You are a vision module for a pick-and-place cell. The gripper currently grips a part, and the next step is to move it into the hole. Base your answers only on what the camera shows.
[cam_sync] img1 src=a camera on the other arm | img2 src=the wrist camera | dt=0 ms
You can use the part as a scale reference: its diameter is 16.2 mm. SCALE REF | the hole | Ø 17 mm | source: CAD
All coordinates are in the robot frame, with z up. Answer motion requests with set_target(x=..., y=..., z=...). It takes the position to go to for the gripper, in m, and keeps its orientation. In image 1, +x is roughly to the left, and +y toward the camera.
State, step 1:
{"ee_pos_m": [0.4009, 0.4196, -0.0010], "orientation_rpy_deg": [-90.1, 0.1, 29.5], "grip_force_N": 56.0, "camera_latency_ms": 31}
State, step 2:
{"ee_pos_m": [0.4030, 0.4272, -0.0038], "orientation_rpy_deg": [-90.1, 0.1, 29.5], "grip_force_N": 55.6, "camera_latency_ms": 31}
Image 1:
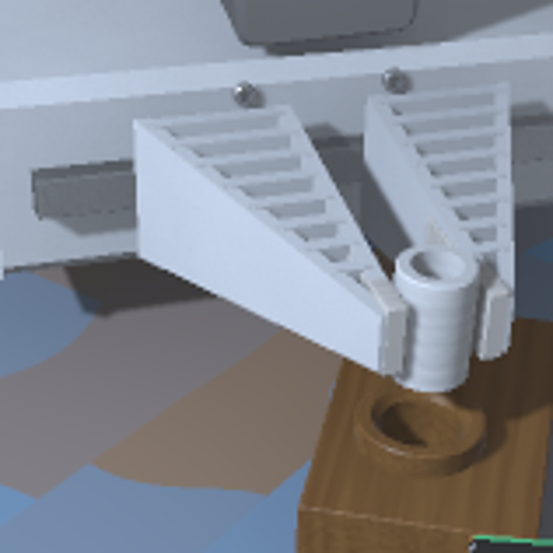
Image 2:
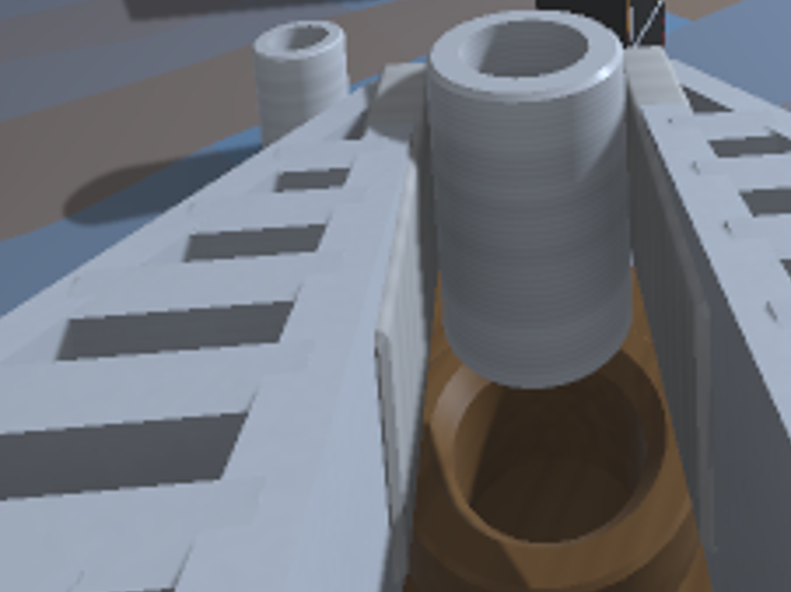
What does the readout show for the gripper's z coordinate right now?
-0.0038

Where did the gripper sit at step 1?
[0.4009, 0.4196, -0.0010]

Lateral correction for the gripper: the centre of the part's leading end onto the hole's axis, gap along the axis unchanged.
set_target(x=0.4032, y=0.4275, z=-0.0038)

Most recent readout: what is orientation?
[-90.1, 0.1, 29.5]
